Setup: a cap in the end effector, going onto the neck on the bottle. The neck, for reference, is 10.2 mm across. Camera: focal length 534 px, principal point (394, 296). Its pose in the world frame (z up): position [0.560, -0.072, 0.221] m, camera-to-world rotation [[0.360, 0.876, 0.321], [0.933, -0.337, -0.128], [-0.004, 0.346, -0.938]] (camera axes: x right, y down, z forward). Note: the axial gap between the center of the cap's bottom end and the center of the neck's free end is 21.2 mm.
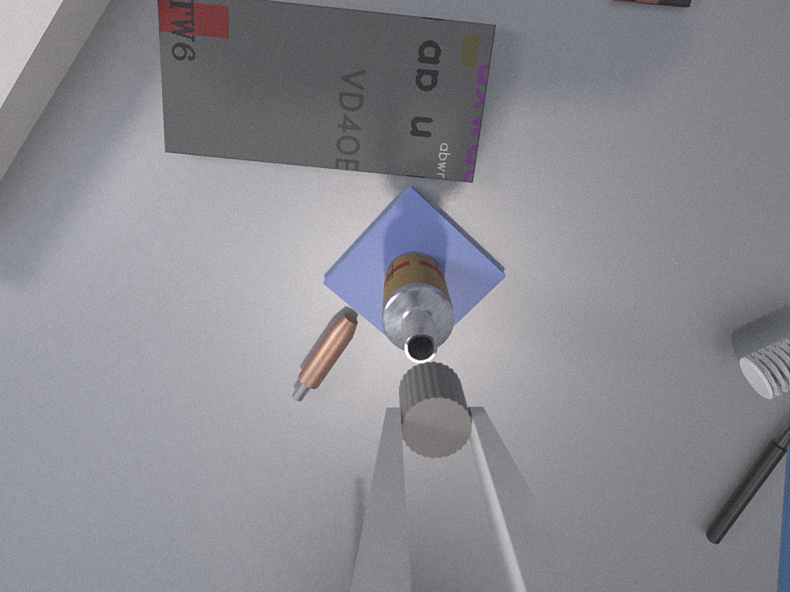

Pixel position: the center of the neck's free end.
(420, 348)

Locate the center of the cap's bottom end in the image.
(430, 389)

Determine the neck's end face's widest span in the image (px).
33 px

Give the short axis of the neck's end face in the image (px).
30 px

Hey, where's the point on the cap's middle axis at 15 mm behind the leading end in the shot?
(435, 420)

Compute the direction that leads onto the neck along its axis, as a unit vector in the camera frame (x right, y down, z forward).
[0.00, -0.35, 0.94]

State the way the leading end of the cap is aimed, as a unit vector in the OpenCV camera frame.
[-0.02, -0.34, 0.94]

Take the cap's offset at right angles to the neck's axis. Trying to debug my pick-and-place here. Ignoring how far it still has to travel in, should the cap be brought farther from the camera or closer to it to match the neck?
Closer

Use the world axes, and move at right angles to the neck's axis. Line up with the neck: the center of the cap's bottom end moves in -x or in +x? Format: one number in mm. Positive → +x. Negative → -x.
-2

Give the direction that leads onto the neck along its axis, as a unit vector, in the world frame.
[0.00, 0.00, -1.00]

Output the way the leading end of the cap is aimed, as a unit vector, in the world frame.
[0.00, -0.03, -1.00]

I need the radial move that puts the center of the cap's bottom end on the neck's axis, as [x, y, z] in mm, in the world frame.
[-2.4, -0.9, 0.0]
